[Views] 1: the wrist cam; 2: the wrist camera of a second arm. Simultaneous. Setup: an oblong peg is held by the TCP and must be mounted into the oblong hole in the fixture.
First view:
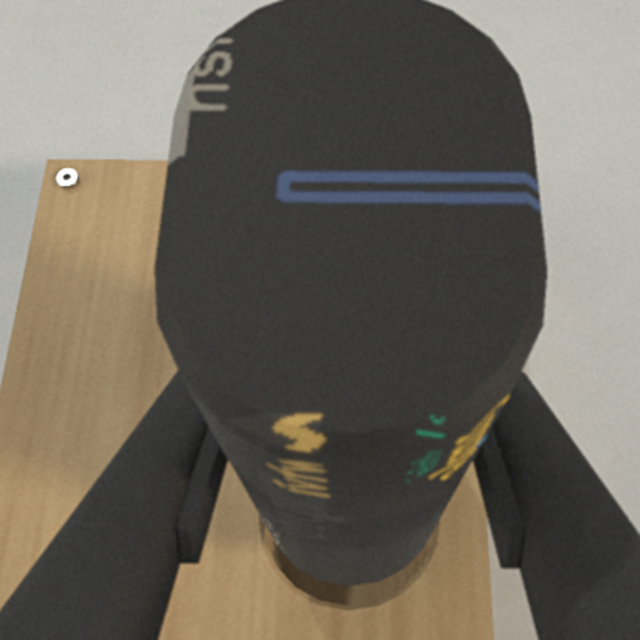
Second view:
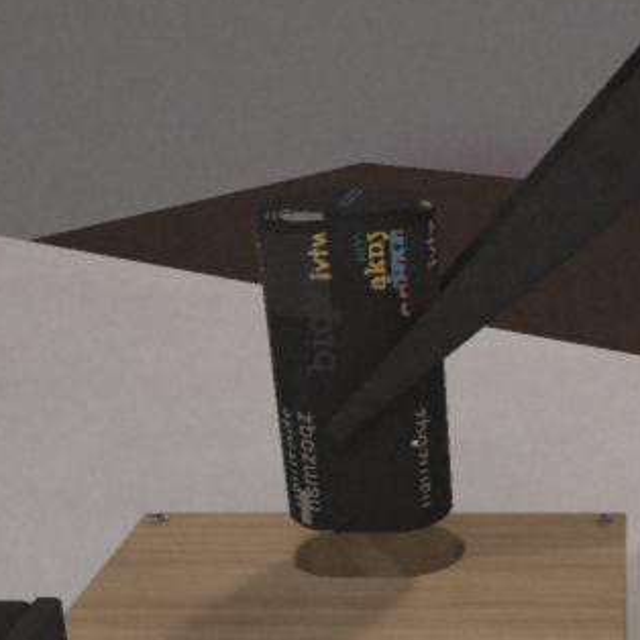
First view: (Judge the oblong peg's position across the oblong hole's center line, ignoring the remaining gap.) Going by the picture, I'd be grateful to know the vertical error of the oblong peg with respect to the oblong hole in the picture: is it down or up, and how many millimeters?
Up, 0.7 mm
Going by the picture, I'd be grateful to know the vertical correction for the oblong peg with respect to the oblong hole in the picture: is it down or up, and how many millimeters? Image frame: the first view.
Down, 0.7 mm
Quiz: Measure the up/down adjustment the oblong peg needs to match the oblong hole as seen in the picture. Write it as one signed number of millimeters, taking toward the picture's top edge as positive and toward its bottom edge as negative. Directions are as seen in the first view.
-0.7 mm
